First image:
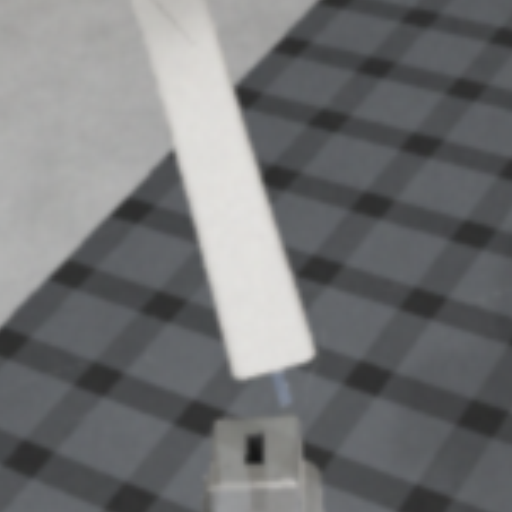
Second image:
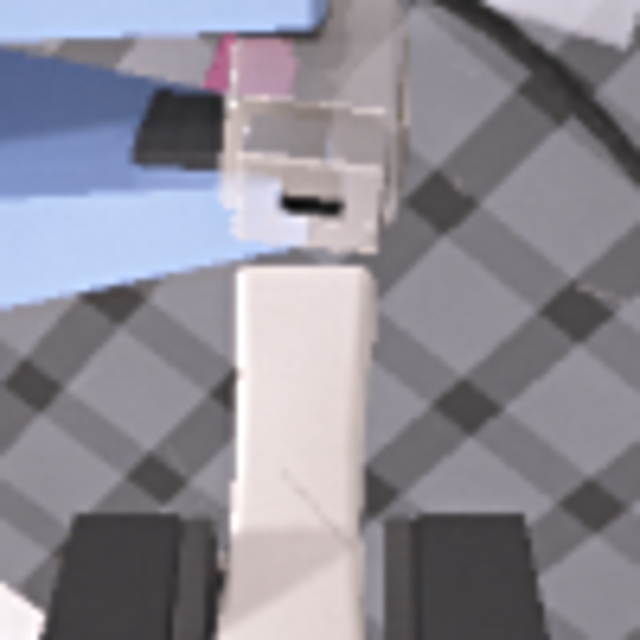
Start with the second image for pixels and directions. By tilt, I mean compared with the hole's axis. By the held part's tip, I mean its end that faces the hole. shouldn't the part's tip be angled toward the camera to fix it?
yes
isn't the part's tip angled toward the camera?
no
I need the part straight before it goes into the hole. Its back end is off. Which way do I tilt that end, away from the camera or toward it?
Away from the camera.
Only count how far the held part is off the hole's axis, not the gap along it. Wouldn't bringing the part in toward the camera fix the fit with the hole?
Yes
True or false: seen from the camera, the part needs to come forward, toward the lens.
True
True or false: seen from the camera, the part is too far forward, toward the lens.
False
